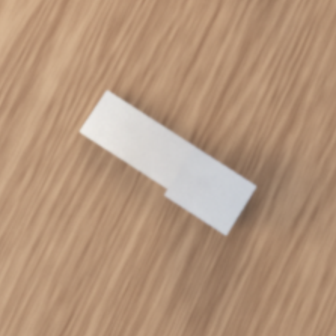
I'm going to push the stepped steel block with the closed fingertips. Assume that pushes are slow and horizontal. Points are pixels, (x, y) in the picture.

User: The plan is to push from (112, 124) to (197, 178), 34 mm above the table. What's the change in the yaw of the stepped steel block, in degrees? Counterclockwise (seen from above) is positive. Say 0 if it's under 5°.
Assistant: 0

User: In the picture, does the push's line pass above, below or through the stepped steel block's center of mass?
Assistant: Through it
